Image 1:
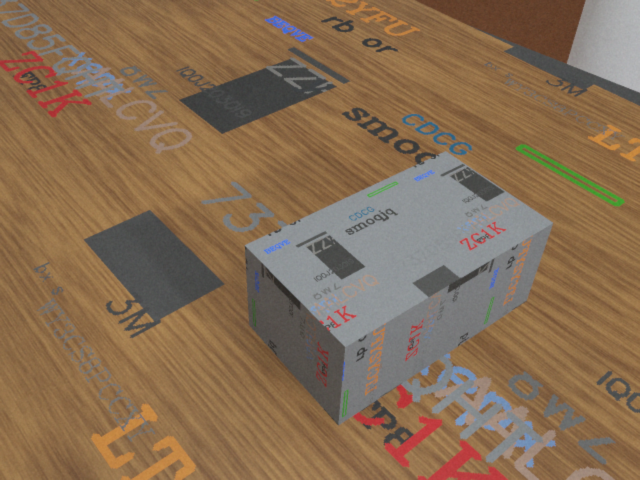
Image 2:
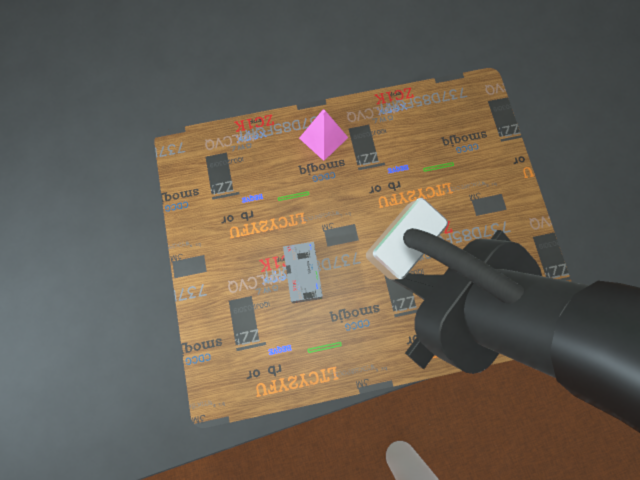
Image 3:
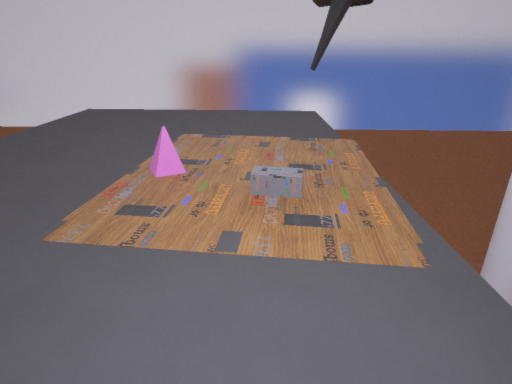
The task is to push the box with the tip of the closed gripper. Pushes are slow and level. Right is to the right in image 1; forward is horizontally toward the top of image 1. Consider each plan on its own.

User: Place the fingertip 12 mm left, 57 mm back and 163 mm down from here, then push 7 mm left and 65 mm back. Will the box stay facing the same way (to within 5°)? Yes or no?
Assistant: No

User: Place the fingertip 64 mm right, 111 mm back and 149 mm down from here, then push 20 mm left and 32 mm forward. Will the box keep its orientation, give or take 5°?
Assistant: No

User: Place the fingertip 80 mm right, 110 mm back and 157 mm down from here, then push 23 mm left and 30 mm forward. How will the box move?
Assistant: It slides, and turns counterclockwise by about 15° (seen from above).

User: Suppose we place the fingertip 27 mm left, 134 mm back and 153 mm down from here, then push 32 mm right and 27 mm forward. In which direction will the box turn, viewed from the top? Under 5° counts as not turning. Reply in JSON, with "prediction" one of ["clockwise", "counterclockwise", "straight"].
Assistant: {"prediction": "straight"}

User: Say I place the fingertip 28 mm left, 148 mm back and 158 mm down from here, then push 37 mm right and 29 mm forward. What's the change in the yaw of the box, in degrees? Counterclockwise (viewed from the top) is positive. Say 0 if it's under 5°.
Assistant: 8

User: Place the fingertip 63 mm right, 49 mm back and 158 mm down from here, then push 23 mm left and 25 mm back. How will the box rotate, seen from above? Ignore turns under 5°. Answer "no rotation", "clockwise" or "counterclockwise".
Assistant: no rotation

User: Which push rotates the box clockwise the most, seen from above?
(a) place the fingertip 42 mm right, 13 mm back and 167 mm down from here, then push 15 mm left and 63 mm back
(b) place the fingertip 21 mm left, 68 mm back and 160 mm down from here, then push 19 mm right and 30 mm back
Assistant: (a)

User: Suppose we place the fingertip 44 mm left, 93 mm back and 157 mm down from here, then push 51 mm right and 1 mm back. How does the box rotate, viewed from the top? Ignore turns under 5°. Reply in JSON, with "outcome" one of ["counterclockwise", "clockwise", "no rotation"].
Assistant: {"outcome": "counterclockwise"}
